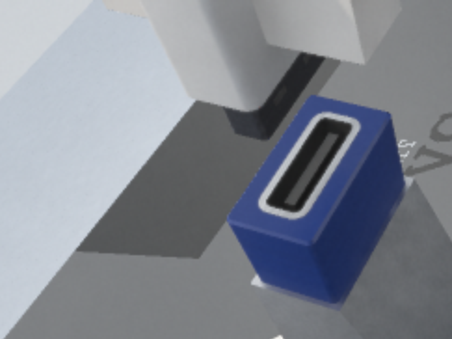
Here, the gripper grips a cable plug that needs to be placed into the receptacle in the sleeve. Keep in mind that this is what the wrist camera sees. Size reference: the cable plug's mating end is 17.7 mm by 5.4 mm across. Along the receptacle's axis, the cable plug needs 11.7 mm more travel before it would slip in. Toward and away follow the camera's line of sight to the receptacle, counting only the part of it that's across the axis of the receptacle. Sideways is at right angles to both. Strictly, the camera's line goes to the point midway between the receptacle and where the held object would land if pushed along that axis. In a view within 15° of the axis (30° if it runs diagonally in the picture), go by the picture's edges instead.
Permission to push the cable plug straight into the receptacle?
Yes. It's lined up and straight, so guide it straight in.
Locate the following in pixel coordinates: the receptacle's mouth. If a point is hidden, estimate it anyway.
(310, 163)
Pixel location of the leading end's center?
(283, 90)
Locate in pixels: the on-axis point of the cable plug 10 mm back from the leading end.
(255, 12)
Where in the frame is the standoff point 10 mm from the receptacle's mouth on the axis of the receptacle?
(288, 102)
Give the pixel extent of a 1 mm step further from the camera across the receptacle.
5.0
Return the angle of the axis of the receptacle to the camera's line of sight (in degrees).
49
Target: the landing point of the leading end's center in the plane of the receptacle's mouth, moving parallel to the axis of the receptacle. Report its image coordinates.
(310, 163)
